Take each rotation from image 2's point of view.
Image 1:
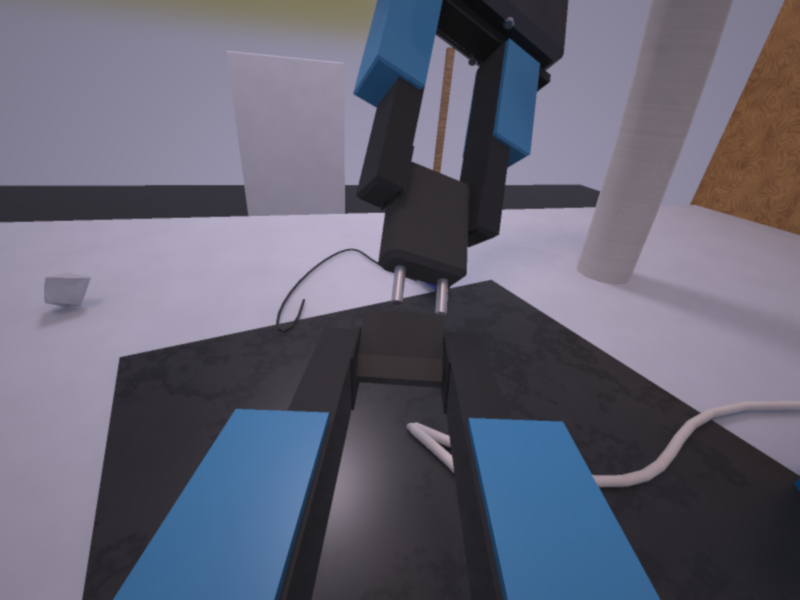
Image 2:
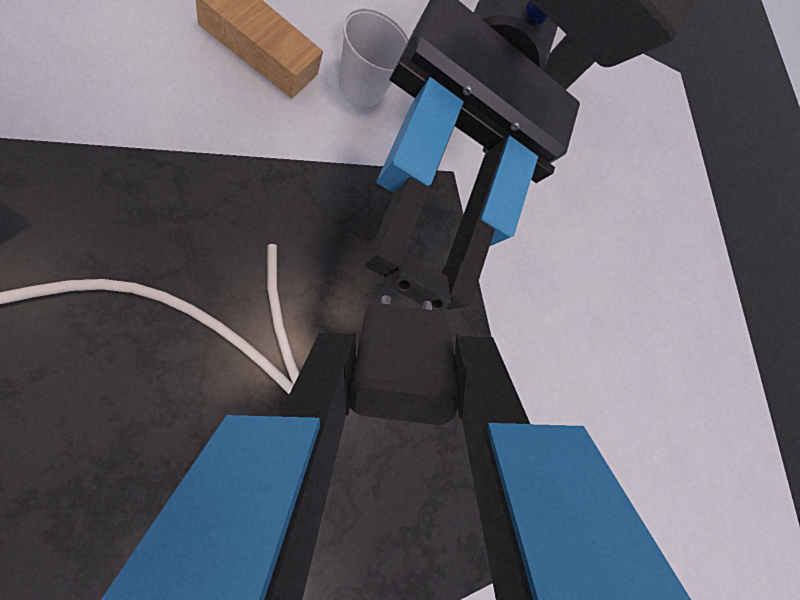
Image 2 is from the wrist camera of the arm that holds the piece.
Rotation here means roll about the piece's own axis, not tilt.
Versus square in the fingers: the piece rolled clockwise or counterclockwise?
Clockwise
